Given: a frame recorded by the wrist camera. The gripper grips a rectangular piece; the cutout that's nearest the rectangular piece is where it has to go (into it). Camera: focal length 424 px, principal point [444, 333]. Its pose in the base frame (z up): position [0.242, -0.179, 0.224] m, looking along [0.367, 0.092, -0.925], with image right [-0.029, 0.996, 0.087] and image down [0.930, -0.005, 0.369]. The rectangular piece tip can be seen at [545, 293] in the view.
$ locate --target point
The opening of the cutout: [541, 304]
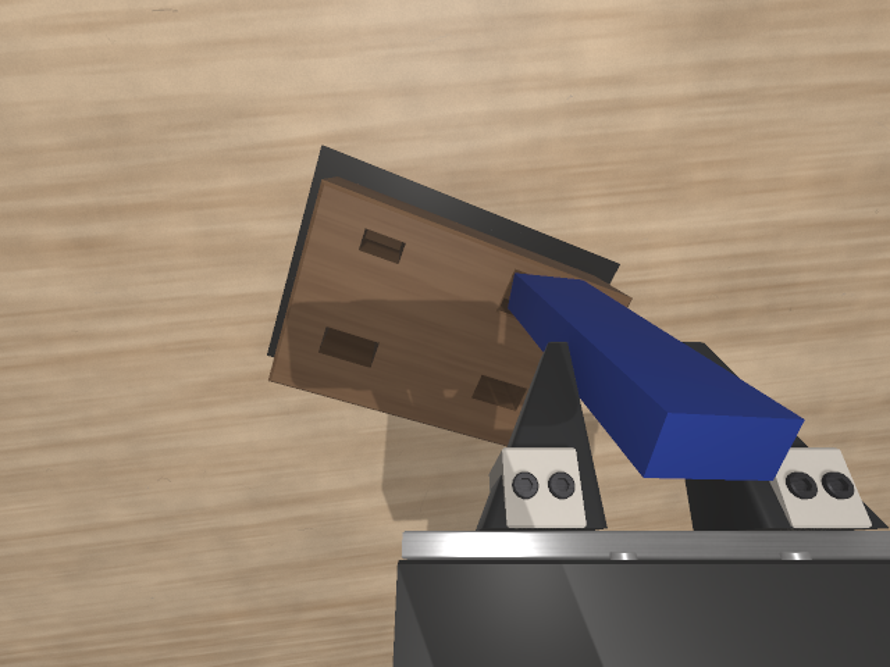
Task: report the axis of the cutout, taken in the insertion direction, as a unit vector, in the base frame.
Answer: [0.00, 0.00, -1.00]
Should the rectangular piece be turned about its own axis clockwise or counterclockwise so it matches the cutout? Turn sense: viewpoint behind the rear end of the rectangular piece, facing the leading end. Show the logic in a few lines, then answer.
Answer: Across its leading end, its midline runs from [541, 310] to [549, 276]
Matched to the cutout, that would run from [537, 309] to [553, 277]
So it's rolled about 14° counterclockwise
Final answer: clockwise
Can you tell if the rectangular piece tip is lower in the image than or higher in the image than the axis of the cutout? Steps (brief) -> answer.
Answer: Leading end at [545, 293], cutout at [541, 304]
Gap along the axis ≈ 0.8 mm
Pushed straight in, it lands at [544, 293]
Its miss has a component of 10.8 px up in the image
Scale that way ≈ 2.17 px/mm
Offset = 10.8 / 2.17 = 5.0 mm
Final answer: higher
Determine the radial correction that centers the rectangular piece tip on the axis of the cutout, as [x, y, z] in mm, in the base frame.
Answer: [5.0, -0.6, 0.0]
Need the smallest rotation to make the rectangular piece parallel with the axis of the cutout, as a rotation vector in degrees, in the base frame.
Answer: [2, -1, 0]
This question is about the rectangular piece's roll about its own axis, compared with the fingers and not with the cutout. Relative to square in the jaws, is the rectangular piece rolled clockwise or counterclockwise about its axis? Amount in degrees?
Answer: clockwise, 8°
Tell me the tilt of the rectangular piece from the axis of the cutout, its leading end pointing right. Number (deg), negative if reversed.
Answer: -2
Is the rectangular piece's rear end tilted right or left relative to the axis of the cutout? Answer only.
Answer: right
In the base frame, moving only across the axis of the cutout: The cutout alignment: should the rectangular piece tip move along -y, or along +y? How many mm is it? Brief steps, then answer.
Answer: Move right ≈ -0.8 mm, along [-0.03, 1.00, 0.00]
Move down in the image ≈ 5.0 mm, along [1.00, 0.03, 0.00]
y: -0.8 × 1.0 + 5.0 × 0.03 = -0.6 mm
Final answer: -y, 0.6 mm
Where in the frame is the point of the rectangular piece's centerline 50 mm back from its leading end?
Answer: [596, 338]
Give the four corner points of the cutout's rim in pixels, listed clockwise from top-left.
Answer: [516, 271], [584, 297], [566, 334], [498, 310]
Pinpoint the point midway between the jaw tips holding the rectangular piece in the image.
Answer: [617, 349]
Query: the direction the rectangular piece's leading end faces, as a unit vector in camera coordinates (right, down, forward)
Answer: [-0.12, -0.38, 0.92]
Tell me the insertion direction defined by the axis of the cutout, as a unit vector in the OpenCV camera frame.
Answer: [-0.09, -0.37, 0.93]
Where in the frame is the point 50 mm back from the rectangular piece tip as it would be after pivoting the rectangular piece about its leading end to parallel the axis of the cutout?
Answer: [591, 336]
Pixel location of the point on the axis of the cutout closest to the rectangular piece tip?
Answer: [542, 304]
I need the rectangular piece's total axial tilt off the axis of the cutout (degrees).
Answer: 2°
